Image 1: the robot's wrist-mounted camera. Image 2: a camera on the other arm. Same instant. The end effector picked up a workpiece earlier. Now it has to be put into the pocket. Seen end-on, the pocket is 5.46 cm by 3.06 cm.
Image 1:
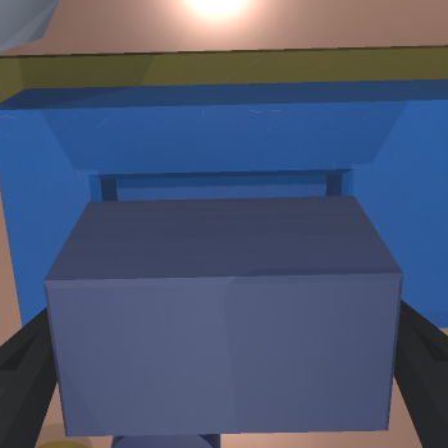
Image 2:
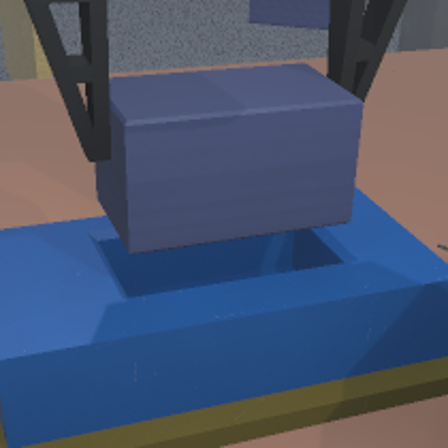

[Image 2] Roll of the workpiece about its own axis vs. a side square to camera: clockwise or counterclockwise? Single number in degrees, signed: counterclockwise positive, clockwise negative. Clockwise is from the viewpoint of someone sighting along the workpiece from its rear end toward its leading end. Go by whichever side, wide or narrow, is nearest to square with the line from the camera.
21

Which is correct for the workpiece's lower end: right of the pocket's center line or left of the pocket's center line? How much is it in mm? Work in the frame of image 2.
0.2 mm right

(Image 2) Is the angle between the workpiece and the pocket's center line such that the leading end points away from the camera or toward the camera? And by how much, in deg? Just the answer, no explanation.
0°

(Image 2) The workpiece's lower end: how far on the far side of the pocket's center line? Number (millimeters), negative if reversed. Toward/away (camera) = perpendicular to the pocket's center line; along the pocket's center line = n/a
-0.2
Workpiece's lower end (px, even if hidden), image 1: (222, 261)
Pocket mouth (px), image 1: (222, 242)
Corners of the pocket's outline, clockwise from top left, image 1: (98, 182), (344, 177), (338, 296), (110, 301)
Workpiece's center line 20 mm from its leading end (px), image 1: (223, 321)
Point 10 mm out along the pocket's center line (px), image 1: (223, 265)
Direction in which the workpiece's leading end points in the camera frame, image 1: [0.00, -0.30, 0.95]
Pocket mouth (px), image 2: (220, 245)
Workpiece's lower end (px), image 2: (222, 212)
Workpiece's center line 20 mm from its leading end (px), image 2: (224, 133)
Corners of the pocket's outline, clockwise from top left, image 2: (96, 233), (295, 206), (347, 257), (129, 293)
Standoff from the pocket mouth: 9.0 mm
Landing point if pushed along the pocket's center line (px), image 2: (221, 246)
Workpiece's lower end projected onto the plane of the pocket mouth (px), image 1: (222, 241)
